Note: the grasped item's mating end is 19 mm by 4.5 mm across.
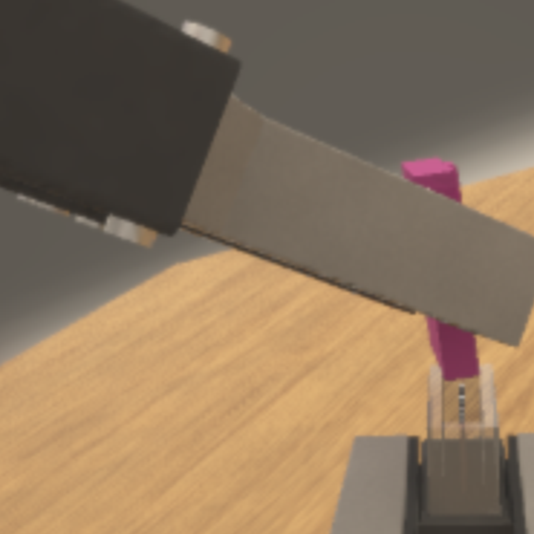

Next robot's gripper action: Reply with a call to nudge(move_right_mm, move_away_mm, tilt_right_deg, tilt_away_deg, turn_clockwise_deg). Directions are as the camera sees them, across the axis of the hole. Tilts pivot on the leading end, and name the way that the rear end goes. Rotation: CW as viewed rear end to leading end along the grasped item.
nudge(0.9, -1.5, 7, -4, 7)
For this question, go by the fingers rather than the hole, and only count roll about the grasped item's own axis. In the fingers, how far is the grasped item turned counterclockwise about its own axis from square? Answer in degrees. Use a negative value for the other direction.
-20.9
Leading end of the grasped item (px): (454, 360)
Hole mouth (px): (461, 394)
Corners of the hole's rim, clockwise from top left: (442, 369), (479, 368), (483, 422), (441, 423)
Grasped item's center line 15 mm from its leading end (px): (438, 249)
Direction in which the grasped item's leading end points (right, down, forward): [0.14, 0.98, 0.13]
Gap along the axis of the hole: 4.1 mm
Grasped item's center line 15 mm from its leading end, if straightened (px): (451, 250)
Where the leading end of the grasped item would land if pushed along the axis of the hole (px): (454, 390)
